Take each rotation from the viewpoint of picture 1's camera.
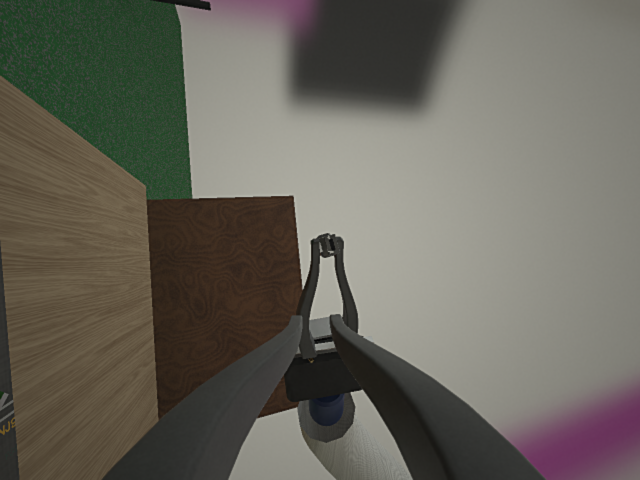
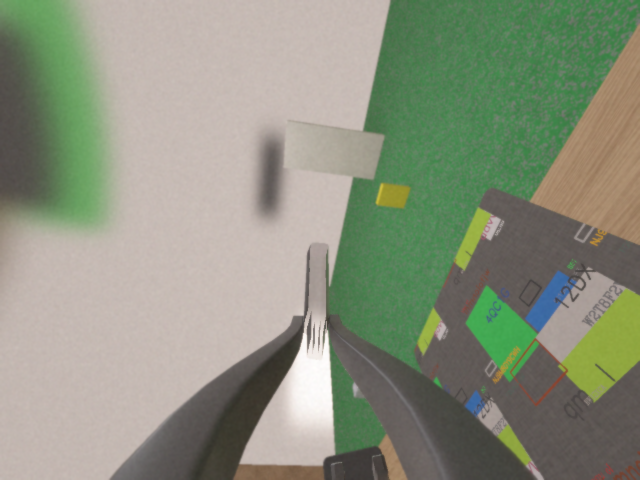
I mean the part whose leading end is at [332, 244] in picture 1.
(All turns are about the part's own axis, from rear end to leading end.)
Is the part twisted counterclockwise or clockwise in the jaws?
counterclockwise
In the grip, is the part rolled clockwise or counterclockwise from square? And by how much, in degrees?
11° counterclockwise
